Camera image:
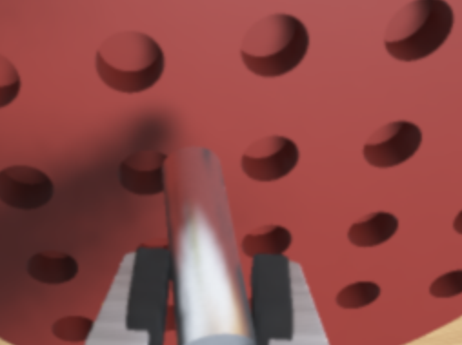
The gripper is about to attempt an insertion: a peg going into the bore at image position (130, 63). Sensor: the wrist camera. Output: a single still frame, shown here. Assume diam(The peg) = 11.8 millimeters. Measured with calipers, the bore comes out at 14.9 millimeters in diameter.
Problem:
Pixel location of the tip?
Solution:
(191, 168)

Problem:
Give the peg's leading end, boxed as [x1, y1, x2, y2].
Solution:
[162, 146, 220, 188]

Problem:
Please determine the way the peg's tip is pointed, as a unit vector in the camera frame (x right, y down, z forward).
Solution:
[-0.08, -0.69, 0.72]

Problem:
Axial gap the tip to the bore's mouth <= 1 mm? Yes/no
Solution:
no

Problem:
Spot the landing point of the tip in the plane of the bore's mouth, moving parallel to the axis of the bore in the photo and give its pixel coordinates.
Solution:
(182, 112)

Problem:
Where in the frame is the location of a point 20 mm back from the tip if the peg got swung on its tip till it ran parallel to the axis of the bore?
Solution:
(203, 242)

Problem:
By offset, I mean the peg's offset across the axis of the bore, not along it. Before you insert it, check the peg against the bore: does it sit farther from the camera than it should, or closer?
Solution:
Farther

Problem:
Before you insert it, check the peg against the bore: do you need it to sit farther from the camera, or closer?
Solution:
Closer

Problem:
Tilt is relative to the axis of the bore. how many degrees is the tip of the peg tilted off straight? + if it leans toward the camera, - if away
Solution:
+4.8°

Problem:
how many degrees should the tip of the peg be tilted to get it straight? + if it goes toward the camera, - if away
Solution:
-4.8°
